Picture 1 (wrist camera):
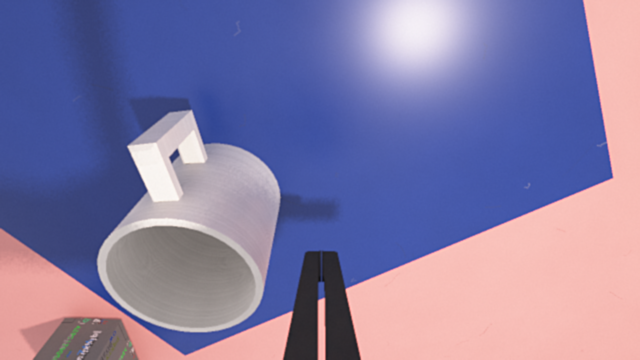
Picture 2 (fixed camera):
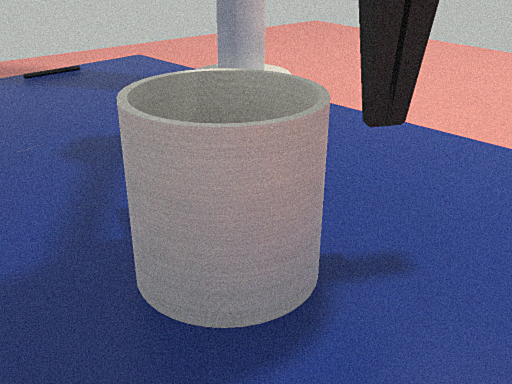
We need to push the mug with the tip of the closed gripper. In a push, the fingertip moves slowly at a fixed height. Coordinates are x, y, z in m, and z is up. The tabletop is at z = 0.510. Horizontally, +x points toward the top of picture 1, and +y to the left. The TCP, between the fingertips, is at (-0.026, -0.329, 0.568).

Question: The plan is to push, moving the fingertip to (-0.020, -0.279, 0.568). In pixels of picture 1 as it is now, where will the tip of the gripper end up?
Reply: (223, 244)

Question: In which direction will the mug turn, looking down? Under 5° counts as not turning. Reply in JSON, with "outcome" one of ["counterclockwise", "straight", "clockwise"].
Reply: {"outcome": "straight"}

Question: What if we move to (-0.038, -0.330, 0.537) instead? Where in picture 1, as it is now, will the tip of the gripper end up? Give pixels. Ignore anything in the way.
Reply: (321, 231)

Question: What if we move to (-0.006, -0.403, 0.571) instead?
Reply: (474, 226)

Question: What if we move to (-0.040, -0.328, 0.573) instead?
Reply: (317, 279)

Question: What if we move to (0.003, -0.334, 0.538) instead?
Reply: (329, 176)

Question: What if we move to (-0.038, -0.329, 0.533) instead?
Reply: (320, 228)

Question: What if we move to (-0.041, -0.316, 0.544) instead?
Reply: (299, 244)

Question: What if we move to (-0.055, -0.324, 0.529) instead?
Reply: (312, 244)

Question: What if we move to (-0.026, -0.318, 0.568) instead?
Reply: (299, 253)
